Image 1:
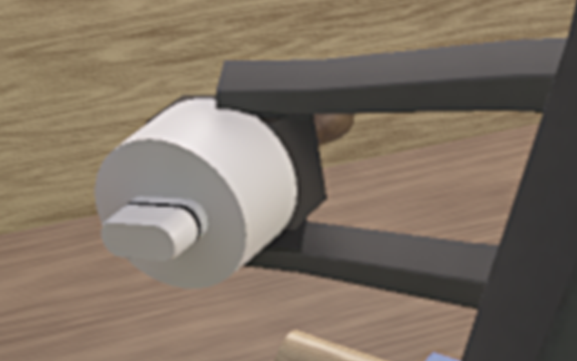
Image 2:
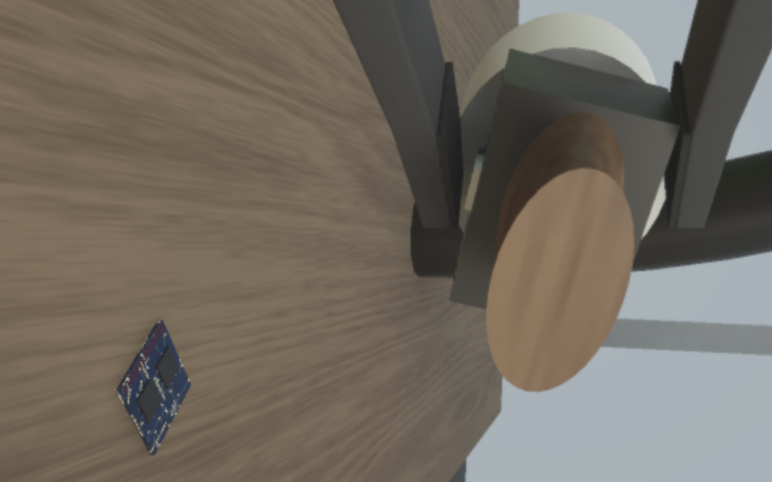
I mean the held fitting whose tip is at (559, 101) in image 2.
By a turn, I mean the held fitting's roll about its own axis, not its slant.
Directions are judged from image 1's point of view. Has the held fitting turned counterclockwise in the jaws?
Yes
